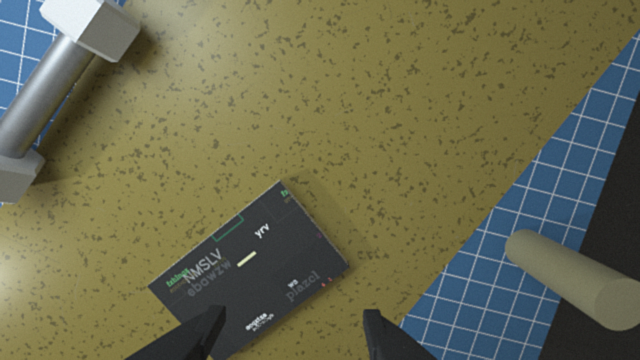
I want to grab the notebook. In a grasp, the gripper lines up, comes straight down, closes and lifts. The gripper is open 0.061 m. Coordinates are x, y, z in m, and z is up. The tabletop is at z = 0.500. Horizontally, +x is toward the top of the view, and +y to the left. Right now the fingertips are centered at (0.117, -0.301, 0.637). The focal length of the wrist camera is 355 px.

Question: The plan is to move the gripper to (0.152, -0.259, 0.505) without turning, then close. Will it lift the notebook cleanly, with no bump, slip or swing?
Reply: No.

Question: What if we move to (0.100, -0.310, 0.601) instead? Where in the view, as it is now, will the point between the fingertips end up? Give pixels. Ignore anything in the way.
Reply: (314, 310)
